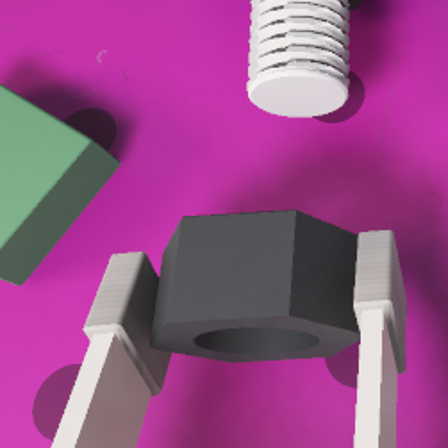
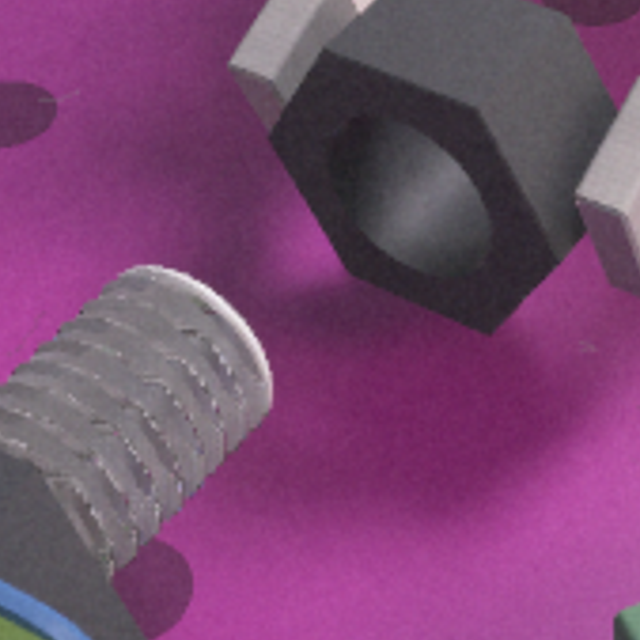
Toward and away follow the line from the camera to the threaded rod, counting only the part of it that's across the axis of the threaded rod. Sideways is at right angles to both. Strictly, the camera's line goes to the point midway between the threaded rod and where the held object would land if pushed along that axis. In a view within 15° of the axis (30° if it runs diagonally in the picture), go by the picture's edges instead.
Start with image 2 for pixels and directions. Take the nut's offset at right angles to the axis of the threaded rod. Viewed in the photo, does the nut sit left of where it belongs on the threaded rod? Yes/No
No
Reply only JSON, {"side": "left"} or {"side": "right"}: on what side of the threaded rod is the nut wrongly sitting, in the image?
{"side": "right"}
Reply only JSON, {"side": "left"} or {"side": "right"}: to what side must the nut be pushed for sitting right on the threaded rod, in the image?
{"side": "left"}
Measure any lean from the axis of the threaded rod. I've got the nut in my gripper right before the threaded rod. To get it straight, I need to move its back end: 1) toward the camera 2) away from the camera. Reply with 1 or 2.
2
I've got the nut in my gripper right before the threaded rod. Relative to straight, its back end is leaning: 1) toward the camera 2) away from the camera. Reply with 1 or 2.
1
